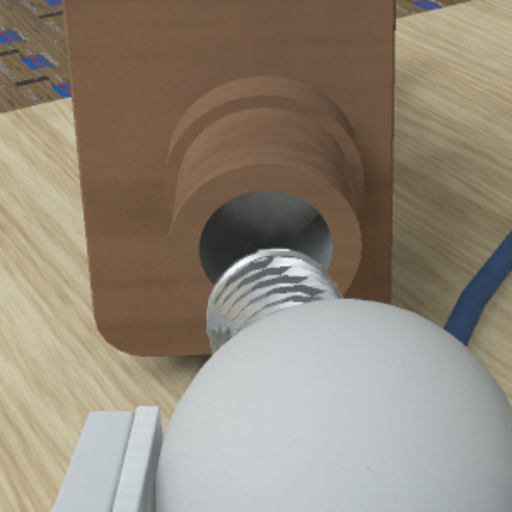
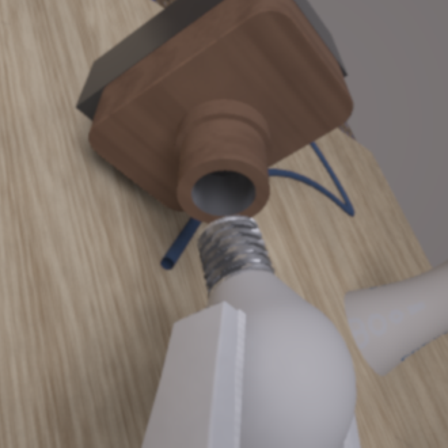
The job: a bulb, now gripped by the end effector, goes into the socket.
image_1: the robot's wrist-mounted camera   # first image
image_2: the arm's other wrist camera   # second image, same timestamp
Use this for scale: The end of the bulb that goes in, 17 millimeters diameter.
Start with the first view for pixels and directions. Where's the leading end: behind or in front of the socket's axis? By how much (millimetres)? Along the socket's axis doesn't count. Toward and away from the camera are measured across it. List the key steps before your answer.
The first view: leading end at (271, 308), socket at (266, 249)
The second view: leading end at (228, 235), socket at (224, 193)
Let g be the gap along the axis, d the offset away from the first view's camera, and s the offset to the right in the first view
s ≈ 0.6 mm
In the first view it looks 7.2 mm out along the axis: 0.52 g + 0.85 d = 7.2
In the second view it looks 0.9 mm across the axis (right is positive): -0.8 d + 0.6 s = 0.9
Solving: g = 14.9 mm, d = -0.7 mm
So: 0.7 mm in front
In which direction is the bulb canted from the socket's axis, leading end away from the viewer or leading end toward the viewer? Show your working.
Leading end at (271, 308)
30 mm back along its center line: (325, 443)
If it were straight, that would be at (275, 482)
The difference has a component of 31.2 px toward the viewer
At about 8.01 px/mm, that's 31.2 / 8.01 = 3.9 mm
Its rear end leans asin(3.9 / 30) = 7° that way, so its leading end points away from the viewer
So: Away
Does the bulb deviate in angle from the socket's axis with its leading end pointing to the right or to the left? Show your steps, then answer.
Leading end at (271, 308)
30 mm back along its center line: (325, 443)
If it were straight, that would be at (275, 482)
The difference has a component of 50.2 px to the right
At about 10.08 px/mm, that's 50.2 / 10.08 = 5.0 mm
Its rear end leans asin(5.0 / 30) = 10° that way, so its leading end points to the left
So: Left
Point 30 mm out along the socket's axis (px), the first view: (268, 390)
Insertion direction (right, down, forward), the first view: [-0.07, -0.37, 0.93]
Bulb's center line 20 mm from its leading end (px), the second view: (247, 304)
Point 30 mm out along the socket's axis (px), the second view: (225, 285)
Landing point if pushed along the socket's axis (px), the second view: (227, 193)
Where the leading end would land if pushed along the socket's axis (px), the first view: (270, 244)
